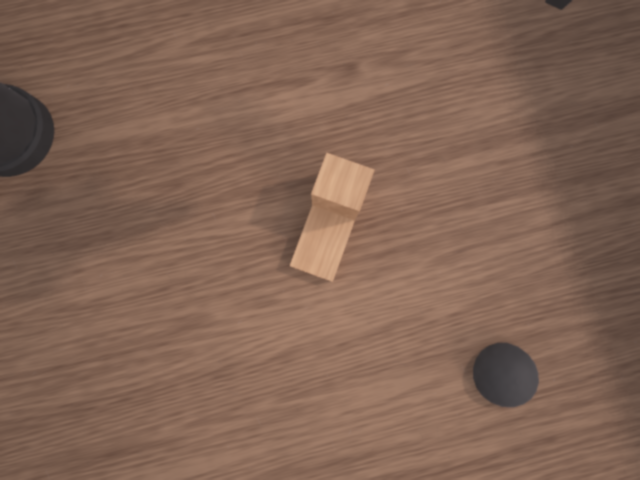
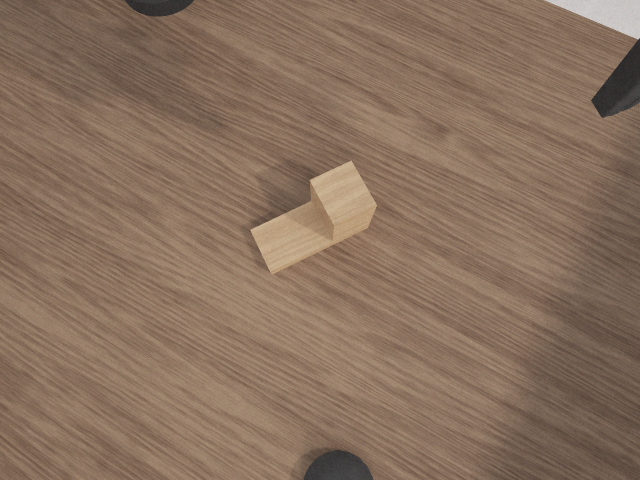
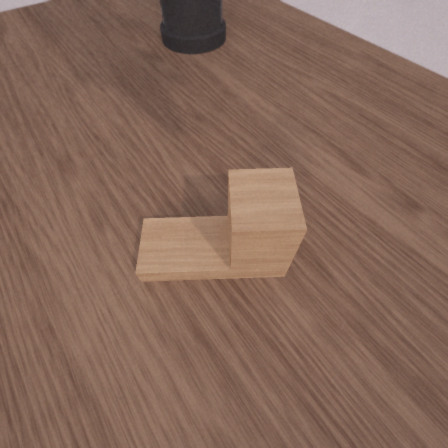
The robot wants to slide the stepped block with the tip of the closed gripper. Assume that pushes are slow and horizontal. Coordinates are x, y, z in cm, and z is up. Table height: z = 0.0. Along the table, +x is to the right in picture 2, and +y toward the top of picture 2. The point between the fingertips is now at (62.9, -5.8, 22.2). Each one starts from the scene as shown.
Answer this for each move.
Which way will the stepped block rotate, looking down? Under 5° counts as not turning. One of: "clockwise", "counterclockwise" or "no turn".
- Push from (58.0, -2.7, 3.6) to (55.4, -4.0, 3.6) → clockwise
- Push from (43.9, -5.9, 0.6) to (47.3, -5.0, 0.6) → no turn
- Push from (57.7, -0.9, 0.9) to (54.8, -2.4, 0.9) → no turn
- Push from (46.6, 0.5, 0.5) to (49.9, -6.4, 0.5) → counterclockwise
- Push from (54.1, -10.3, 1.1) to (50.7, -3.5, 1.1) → clockwise
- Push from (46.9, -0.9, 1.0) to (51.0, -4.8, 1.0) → counterclockwise
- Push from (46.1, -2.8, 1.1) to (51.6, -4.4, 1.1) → counterclockwise
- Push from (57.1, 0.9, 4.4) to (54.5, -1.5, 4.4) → no turn
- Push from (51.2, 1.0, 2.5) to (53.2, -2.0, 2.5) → clockwise
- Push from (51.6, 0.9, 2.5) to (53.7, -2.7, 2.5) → clockwise
